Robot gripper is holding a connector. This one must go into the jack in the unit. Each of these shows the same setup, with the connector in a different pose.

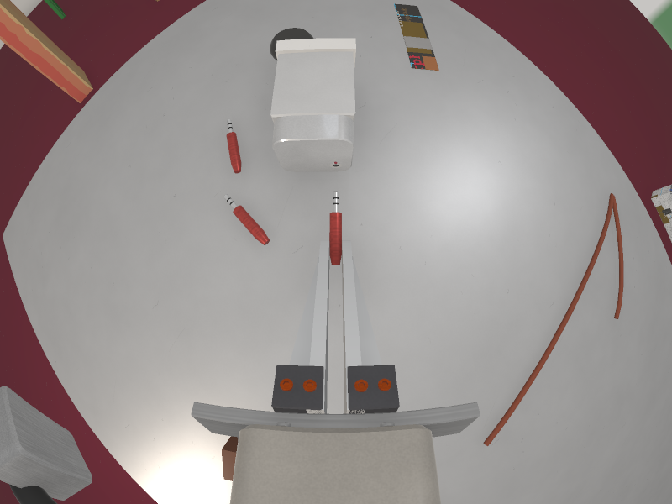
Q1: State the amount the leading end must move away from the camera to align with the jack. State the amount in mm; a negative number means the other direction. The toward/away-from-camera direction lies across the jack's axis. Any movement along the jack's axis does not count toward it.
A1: 0

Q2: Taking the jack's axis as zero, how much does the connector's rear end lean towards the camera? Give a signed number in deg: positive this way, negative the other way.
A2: 0

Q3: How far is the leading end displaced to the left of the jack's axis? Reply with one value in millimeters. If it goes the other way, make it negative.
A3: 0

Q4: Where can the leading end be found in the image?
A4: [335, 191]

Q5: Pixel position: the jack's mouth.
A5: [335, 165]

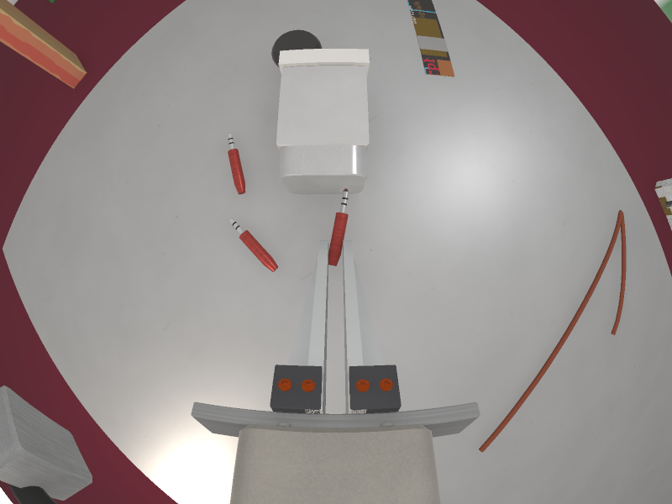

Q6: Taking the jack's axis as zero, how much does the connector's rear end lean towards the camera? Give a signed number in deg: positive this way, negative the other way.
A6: 0

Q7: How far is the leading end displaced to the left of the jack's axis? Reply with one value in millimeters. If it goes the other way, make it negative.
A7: -1

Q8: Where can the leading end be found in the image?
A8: [346, 191]

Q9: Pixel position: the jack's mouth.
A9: [345, 190]

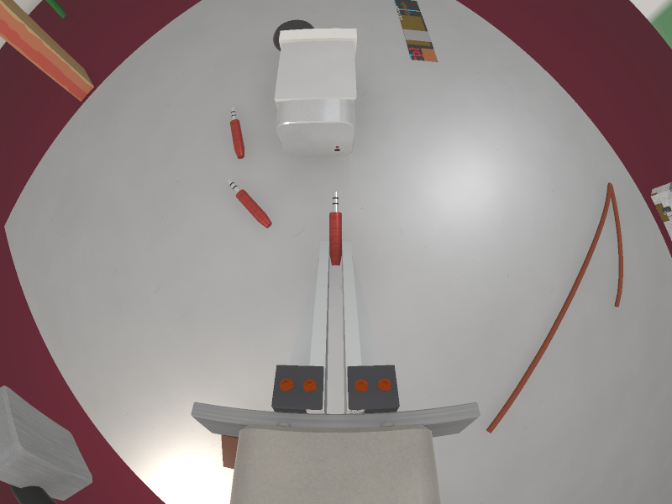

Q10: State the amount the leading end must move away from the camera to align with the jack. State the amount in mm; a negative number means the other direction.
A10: 1

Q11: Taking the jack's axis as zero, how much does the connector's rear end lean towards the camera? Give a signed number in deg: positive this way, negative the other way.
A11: 0

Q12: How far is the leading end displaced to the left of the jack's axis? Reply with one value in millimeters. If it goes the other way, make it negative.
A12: 1

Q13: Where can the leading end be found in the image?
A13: [335, 191]

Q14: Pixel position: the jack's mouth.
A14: [337, 150]

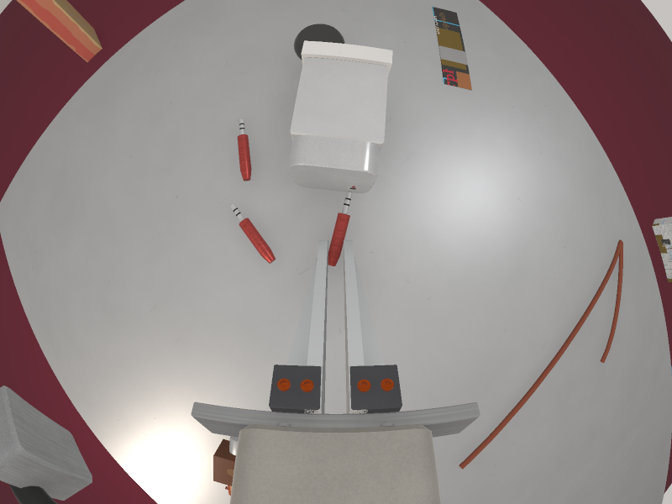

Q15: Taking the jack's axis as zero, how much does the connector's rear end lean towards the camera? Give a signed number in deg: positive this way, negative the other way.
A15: -6

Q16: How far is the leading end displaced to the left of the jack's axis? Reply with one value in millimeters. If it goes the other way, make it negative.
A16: 2

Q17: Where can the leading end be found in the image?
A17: [349, 191]

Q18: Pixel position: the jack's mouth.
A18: [353, 188]

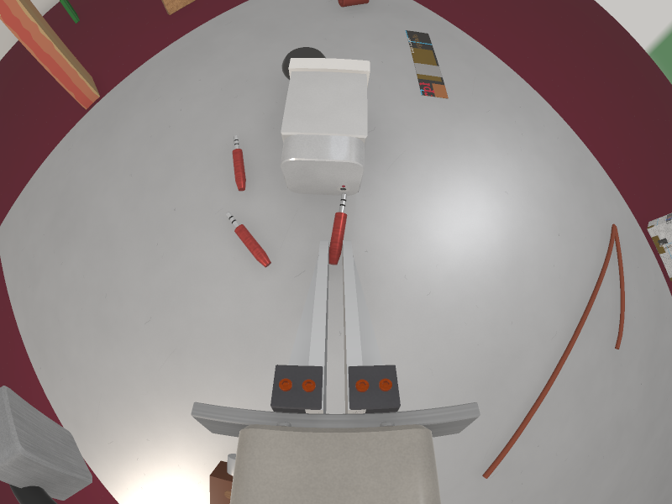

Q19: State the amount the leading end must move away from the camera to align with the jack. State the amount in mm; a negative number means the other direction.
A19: -4

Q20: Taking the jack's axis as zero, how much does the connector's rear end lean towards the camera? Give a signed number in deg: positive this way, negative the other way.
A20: 2

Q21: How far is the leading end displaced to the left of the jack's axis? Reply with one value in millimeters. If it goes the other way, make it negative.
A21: -1

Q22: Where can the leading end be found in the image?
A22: [344, 194]

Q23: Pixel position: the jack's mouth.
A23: [343, 189]

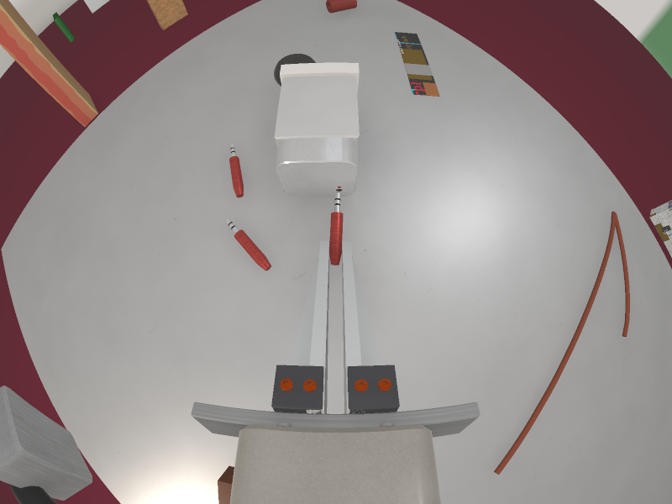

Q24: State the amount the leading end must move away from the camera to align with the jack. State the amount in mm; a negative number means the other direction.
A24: -1

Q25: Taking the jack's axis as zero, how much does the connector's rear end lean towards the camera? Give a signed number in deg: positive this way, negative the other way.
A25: -1

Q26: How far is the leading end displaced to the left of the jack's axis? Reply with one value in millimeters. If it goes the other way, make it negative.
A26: 1

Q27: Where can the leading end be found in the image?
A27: [337, 193]

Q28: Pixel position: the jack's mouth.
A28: [339, 190]

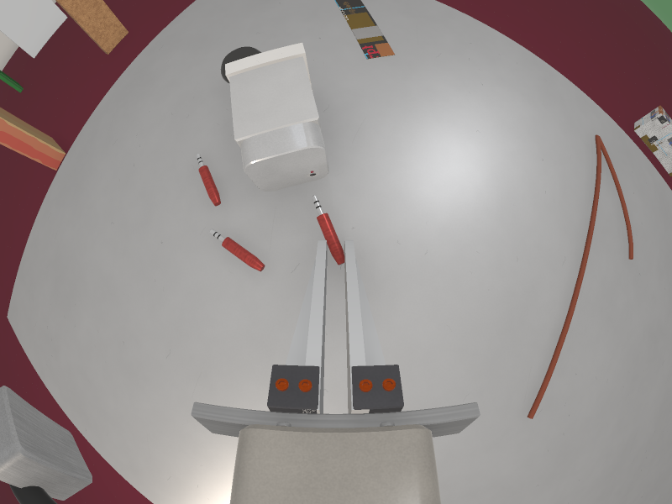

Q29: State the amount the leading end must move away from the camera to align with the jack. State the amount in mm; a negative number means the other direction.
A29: -5

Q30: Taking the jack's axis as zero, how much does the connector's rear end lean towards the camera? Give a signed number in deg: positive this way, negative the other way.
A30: 0

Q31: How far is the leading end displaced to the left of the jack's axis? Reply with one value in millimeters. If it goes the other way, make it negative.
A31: 2

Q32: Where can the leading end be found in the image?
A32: [313, 195]

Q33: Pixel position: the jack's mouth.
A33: [313, 174]

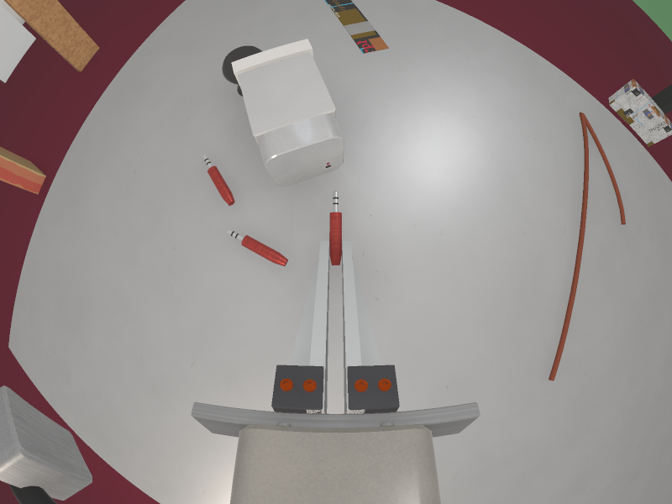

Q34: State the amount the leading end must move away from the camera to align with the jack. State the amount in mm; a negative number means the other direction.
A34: -2

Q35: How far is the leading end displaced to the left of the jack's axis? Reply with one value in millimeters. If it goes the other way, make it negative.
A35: 1

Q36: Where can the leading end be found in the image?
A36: [335, 191]

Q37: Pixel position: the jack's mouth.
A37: [328, 166]
